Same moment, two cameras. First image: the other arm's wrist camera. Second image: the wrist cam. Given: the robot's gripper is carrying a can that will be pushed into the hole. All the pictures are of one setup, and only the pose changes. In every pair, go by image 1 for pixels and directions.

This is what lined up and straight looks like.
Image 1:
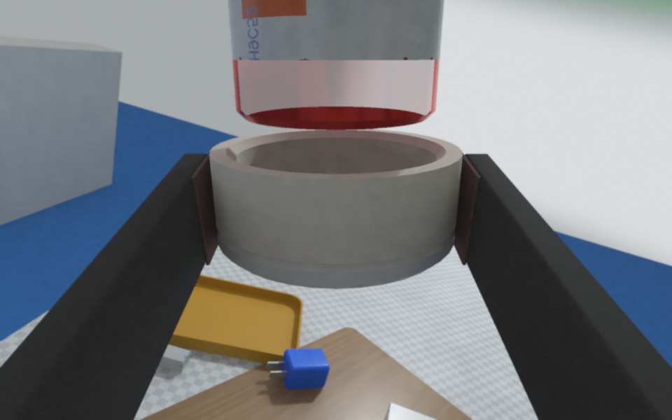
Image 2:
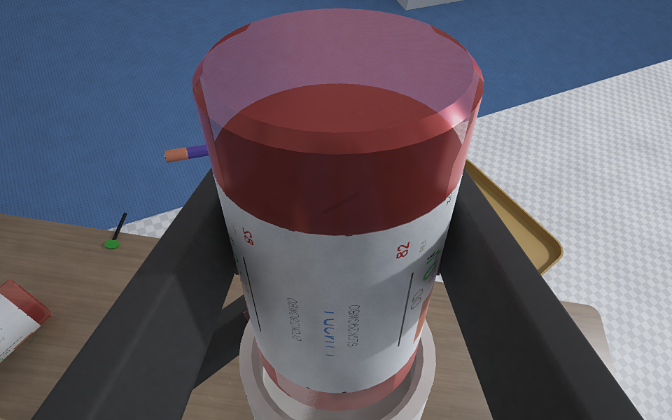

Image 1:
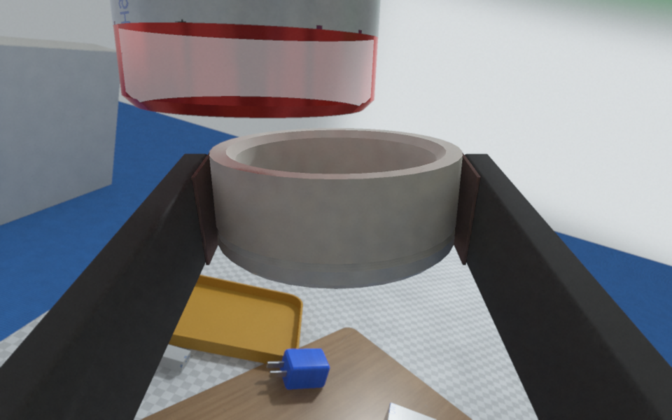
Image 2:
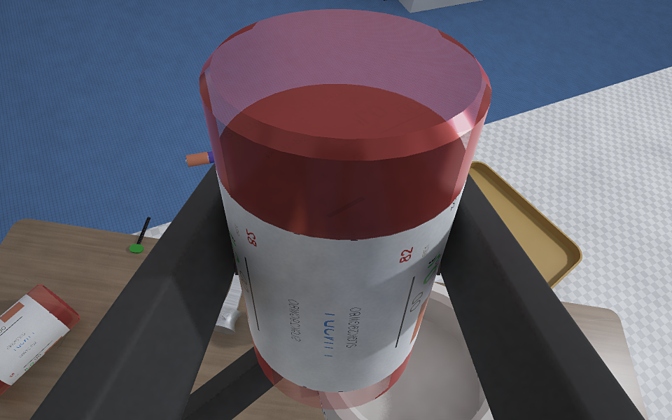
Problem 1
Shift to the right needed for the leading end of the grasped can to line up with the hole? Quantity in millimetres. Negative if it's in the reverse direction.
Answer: +17.8
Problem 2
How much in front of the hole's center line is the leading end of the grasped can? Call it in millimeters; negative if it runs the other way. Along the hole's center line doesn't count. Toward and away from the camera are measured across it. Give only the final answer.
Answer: +18.2

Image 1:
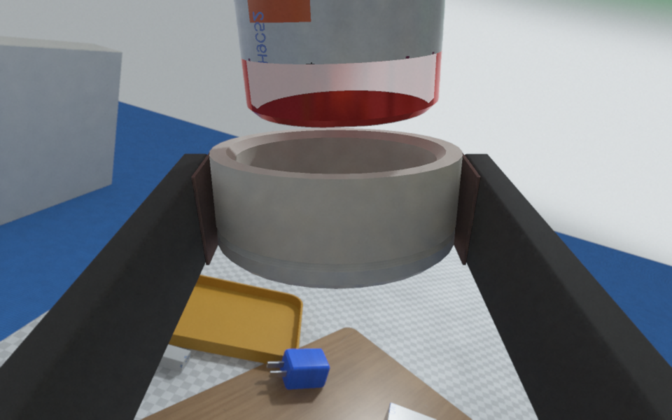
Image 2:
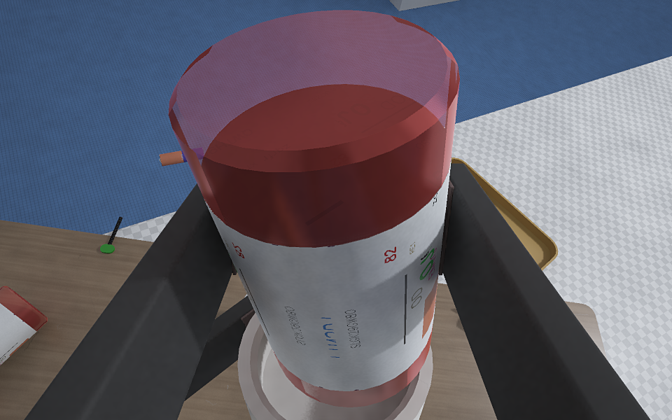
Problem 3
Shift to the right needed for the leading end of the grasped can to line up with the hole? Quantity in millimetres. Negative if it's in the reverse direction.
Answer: -1.6
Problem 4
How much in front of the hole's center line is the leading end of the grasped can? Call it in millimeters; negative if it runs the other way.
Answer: -5.1
